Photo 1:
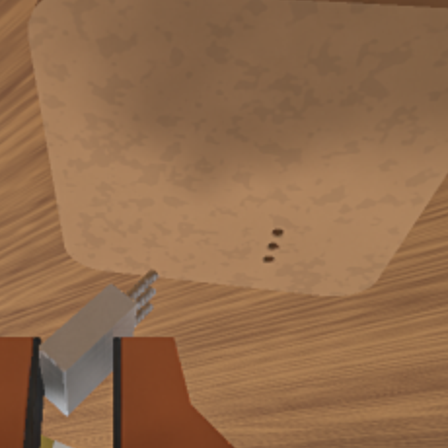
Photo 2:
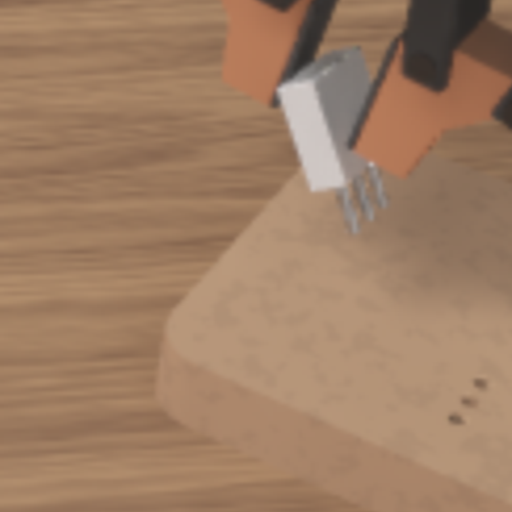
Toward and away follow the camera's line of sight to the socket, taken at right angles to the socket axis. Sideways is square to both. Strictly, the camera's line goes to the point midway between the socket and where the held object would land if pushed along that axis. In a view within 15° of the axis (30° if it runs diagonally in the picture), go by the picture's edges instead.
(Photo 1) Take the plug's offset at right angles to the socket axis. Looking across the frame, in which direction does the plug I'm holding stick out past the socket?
To the left.
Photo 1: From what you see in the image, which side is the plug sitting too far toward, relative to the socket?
The left
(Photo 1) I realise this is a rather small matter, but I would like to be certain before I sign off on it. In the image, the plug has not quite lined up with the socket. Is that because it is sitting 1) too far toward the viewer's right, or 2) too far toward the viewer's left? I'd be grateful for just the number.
2
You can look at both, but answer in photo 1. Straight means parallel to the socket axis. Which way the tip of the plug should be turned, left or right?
It should be turned to the left.
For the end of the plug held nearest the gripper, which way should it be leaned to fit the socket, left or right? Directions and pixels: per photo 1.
right
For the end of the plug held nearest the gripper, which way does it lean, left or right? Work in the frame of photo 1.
left
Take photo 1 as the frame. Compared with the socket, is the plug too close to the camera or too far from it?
Too close
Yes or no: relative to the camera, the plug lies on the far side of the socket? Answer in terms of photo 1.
No
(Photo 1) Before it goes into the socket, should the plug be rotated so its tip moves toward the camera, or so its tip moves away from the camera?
It should be rotated so its tip moves toward the camera.
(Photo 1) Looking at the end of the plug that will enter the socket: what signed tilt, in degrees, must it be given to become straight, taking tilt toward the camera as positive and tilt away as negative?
11°
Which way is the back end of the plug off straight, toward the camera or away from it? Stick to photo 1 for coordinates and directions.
Toward the camera, by 11°.
